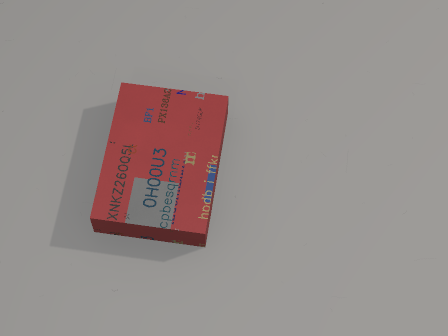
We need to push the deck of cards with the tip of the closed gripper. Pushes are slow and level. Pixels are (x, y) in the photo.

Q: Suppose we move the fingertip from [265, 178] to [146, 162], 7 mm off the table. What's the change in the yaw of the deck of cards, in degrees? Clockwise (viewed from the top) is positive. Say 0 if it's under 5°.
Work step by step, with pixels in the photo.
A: In the photo, it goes mostly left.
The center of mass is at [162, 162].
The push's line passes through the center of mass.
Pushing left, through the center of mass, slides it with almost no turn.
Answer: 0
